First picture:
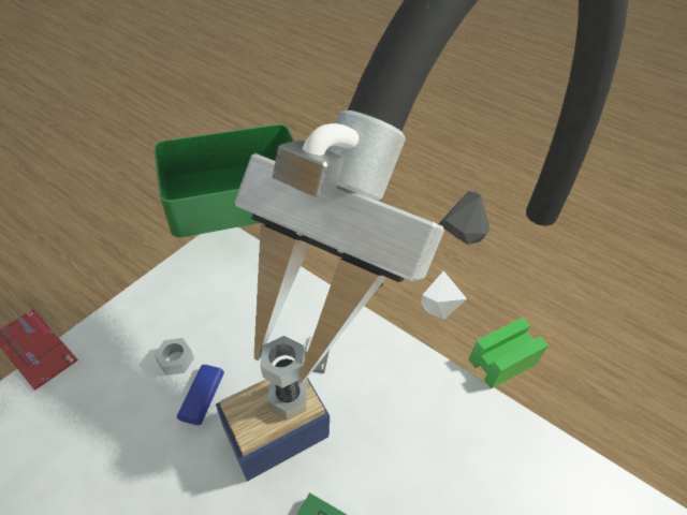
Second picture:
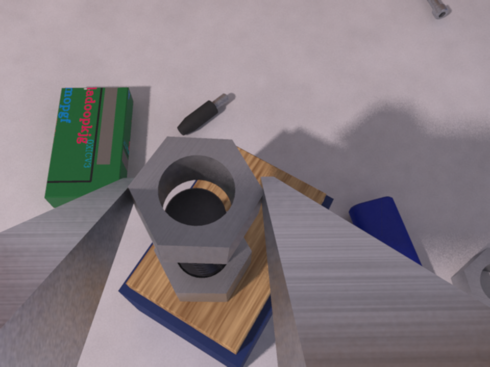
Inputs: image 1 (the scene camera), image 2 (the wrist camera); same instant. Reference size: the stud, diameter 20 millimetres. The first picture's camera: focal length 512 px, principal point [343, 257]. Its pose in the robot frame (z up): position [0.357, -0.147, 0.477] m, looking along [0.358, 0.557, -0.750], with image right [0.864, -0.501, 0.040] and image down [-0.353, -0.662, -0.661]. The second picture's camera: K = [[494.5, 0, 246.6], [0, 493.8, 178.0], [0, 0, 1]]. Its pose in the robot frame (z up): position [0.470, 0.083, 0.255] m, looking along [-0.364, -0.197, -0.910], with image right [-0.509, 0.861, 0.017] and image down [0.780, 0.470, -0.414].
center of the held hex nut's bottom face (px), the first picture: [284, 367]
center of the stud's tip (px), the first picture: [285, 368]
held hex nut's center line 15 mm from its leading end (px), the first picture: [282, 356]
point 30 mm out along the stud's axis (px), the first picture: [284, 348]
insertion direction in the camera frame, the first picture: [-0.04, 0.66, 0.75]
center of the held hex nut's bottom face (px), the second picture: [197, 211]
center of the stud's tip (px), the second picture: [194, 215]
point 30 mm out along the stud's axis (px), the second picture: [185, 174]
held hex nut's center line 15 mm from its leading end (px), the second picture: [196, 192]
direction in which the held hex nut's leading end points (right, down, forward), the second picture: [-0.08, 0.41, 0.91]
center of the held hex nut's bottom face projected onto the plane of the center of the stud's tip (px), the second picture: [198, 214]
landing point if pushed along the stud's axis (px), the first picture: [284, 368]
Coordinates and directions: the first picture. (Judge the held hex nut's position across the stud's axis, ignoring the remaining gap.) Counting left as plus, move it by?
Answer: -1.1 mm
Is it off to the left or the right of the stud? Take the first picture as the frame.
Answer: left
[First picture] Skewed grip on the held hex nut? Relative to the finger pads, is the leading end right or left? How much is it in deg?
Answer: right, 4°
